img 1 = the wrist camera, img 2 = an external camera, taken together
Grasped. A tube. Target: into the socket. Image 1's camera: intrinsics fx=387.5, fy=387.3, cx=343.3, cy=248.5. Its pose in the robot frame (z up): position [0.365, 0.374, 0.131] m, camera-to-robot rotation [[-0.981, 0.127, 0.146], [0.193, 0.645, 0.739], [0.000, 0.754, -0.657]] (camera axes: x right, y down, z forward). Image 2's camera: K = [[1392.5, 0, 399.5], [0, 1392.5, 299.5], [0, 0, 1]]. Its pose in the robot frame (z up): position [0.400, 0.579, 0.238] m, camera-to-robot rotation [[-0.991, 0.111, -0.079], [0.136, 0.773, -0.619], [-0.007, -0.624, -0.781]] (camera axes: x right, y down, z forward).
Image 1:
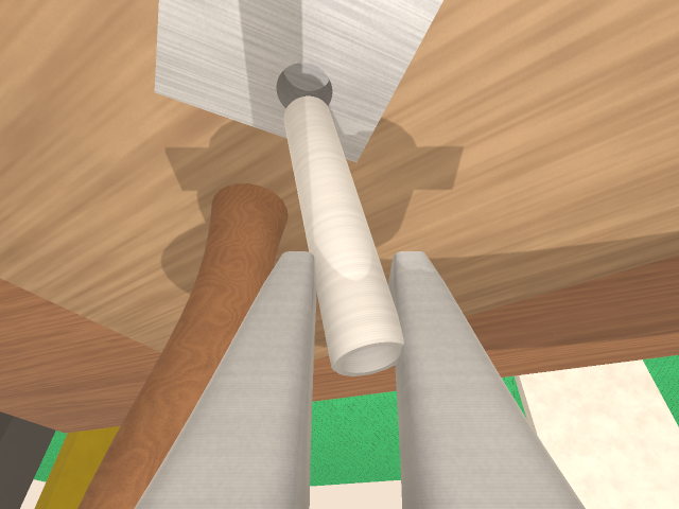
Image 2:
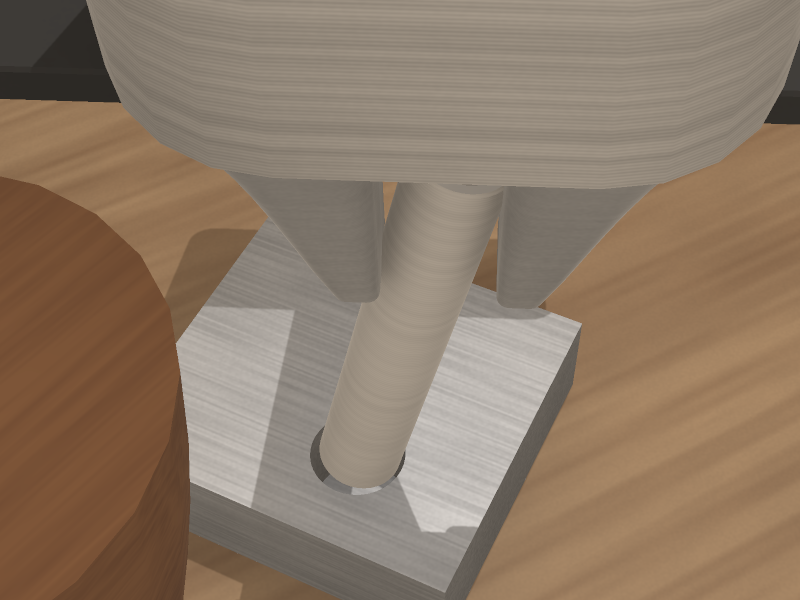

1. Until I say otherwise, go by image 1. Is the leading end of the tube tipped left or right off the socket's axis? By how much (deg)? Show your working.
Leading end at (307, 118)
50 mm back along its center line: (336, 229)
If it were straight, that would be at (294, 227)
The difference has a component of 41.9 px right
At about 4.08 px/mm, that's 41.9 / 4.08 = 10.3 mm
Its tail end leans asin(10.3 / 50) = 12° that way, so its leading end points left
Answer: Left, 12°
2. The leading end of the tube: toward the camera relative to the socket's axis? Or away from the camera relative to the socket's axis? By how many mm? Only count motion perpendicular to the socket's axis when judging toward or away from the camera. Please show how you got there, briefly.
Image 1: leading end at (307, 118), socket at (304, 91)
Image 2: leading end at (360, 451), socket at (357, 453)
Let g be the gap along the axis, d the offset away from image 1's camera, and s the offset to the right in image 1
s ≈ 2.0 mm
In image 1 it looks 8.0 mm out along the axis: 0.46 g + 0.89 d - 0.01 s = 8.0
In image 2 it looks 0.3 mm out along the axis: 0.54 g - 0.8 d - 0.26 s = 0.3
Solving: g = 8.4 mm, d = 4.7 mm
Answer: Away, 4.7 mm
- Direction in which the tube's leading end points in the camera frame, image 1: [-0.20, -0.76, 0.62]
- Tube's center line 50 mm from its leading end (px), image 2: (413, 297)
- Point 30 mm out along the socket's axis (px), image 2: (352, 362)
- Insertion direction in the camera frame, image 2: [0.01, 0.62, 0.78]
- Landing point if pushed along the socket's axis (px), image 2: (361, 475)
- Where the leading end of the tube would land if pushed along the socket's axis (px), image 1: (308, 105)
